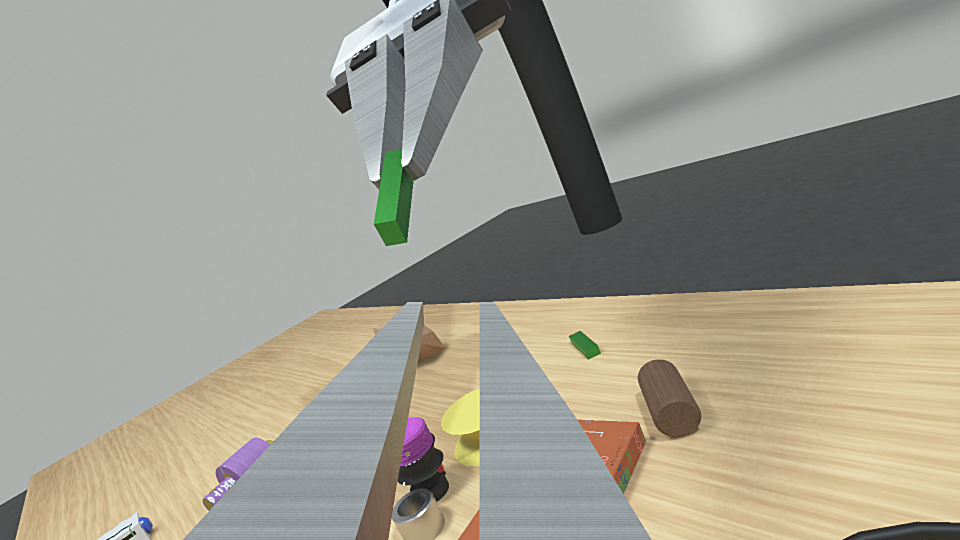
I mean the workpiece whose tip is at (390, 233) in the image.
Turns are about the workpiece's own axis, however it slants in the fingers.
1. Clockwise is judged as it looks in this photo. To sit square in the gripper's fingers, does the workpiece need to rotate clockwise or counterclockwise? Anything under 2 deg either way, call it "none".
Counterclockwise
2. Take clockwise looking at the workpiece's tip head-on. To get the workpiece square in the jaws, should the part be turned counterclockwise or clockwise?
Counterclockwise
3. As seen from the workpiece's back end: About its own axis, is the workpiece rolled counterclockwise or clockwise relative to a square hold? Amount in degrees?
17 deg counterclockwise
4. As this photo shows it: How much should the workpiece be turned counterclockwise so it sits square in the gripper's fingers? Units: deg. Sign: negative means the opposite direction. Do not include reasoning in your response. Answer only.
17
